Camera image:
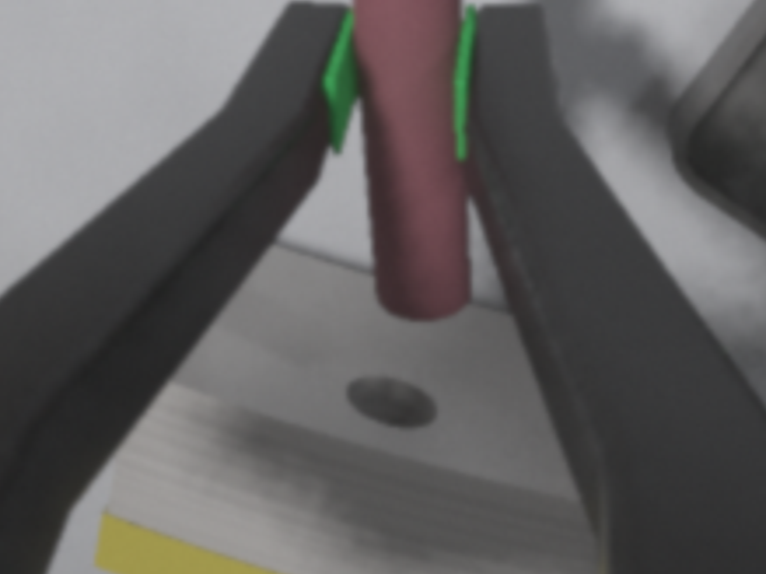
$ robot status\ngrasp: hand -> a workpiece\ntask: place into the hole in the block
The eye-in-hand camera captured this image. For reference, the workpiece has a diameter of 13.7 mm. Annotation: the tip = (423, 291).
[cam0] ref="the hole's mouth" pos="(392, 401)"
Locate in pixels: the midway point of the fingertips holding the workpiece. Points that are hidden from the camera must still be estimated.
(414, 38)
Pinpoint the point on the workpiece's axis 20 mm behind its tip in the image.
(416, 174)
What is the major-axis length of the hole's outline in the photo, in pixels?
95
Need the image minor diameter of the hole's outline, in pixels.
47
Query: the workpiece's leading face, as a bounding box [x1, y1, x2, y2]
[375, 262, 472, 322]
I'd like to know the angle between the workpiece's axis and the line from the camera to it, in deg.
51
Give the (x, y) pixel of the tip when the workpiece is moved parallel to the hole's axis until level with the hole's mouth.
(389, 408)
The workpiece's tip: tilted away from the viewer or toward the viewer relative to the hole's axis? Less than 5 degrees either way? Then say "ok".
away
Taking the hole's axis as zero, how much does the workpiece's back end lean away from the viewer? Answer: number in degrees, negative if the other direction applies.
-15
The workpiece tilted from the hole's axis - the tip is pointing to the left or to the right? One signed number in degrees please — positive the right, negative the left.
15
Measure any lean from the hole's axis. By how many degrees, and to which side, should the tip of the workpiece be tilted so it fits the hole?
15° to the left
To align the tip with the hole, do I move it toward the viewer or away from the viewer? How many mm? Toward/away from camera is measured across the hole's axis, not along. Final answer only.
2 mm away
